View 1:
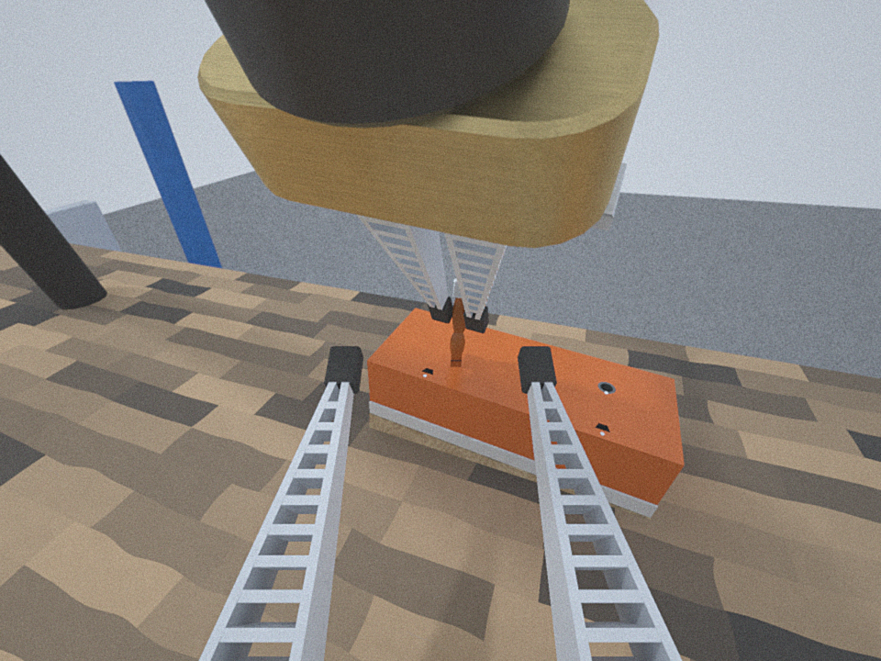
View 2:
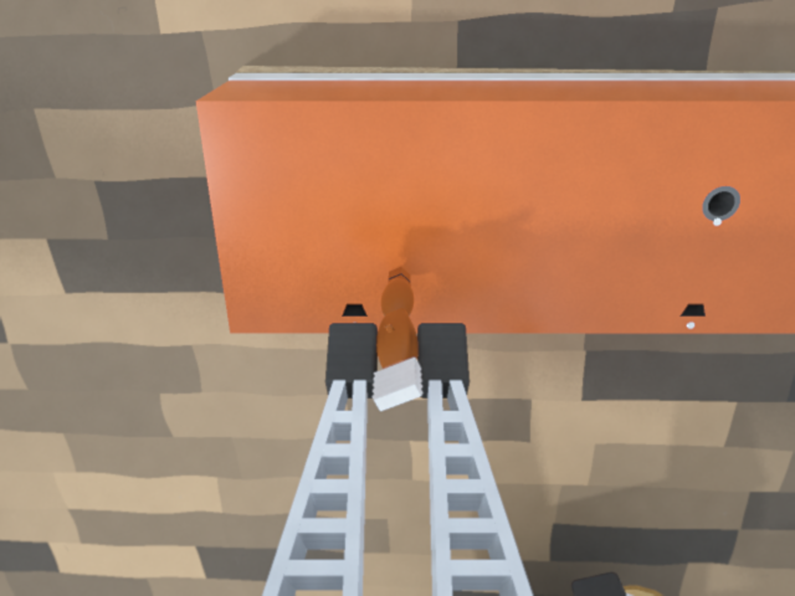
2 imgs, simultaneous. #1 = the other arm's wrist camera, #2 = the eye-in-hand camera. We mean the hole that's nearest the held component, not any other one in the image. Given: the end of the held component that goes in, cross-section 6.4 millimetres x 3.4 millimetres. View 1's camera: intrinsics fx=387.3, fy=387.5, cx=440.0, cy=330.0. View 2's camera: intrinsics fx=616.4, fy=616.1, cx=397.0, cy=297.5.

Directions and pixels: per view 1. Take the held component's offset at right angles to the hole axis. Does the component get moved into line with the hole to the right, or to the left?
left
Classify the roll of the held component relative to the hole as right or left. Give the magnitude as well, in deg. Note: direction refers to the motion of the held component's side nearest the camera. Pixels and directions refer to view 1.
right, 25°
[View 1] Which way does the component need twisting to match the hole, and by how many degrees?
Clockwise, 25°
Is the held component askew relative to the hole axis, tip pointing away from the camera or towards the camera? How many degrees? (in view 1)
0°
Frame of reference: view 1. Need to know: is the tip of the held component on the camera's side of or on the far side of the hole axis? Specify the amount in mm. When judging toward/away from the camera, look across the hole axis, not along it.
far side, 6.7 mm
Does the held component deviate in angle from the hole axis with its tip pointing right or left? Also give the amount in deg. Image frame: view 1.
0°
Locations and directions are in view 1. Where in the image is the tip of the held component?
(455, 365)
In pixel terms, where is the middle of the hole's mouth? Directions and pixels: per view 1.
(428, 370)
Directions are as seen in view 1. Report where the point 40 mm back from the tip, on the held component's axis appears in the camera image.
(460, 308)
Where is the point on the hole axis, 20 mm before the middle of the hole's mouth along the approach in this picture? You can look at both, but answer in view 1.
(429, 343)
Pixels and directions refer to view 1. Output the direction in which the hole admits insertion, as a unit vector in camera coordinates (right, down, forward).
[-0.05, 0.81, 0.58]
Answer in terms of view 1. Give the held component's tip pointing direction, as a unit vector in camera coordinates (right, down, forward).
[-0.05, 0.81, 0.58]
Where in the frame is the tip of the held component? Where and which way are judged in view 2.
(397, 273)
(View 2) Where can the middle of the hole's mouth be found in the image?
(354, 310)
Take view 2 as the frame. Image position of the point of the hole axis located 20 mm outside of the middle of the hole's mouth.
(349, 347)
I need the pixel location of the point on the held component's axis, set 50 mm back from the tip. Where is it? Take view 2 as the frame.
(397, 377)
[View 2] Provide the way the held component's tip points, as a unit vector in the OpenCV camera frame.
[0.00, -0.46, 0.89]
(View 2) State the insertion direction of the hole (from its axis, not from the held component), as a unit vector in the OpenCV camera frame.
[0.00, -0.46, 0.89]
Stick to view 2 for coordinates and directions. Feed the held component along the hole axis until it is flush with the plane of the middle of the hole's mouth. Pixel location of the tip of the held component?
(397, 273)
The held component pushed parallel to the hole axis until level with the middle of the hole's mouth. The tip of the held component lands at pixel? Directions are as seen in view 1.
(455, 365)
